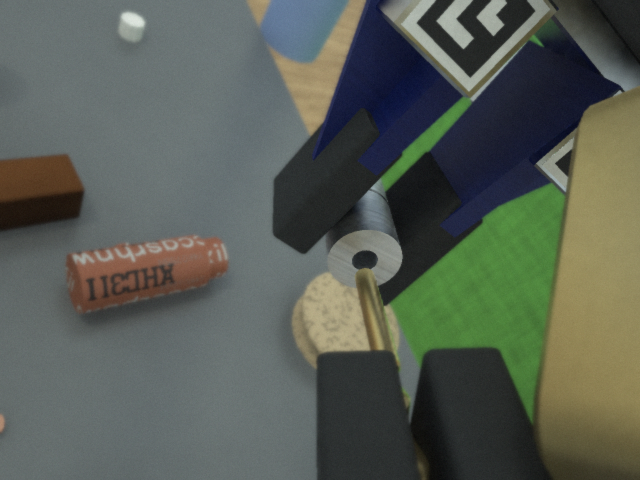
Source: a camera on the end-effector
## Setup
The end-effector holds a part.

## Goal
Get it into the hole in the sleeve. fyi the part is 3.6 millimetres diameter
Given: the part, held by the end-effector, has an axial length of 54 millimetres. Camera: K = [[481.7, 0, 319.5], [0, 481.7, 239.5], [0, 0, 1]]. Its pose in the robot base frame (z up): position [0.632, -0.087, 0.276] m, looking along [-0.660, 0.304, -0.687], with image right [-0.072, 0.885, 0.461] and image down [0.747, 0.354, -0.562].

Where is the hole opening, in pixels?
(364, 260)

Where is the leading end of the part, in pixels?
(364, 275)

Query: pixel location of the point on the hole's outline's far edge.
(366, 270)

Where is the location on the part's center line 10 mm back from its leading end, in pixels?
(372, 308)

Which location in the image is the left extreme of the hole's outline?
(352, 262)

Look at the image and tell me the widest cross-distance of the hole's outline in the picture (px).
26

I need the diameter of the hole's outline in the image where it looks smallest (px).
20

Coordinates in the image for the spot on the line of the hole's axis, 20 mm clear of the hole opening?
(379, 340)

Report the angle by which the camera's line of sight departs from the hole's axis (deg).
40

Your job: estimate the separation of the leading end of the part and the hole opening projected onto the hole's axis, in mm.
6.1

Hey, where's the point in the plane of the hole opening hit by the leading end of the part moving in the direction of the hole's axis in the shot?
(360, 254)

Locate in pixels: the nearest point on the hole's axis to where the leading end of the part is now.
(368, 281)

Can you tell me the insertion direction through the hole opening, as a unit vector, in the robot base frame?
[-0.97, 0.00, -0.23]

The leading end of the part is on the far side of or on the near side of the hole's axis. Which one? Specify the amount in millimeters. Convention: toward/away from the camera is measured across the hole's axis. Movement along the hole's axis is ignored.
1.6 mm to the near side

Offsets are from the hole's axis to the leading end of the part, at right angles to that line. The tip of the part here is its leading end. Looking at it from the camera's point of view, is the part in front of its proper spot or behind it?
front

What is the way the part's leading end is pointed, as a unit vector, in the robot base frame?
[-0.92, 0.06, -0.38]

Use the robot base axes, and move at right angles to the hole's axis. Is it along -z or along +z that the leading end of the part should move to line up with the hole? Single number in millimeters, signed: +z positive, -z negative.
-0.8

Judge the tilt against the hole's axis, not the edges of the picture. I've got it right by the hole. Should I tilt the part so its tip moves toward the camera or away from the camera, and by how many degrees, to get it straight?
Tip toward the camera, 9°

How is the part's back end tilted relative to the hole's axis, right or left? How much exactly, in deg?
2° right

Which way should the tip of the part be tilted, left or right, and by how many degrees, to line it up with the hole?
Right, 2 degrees
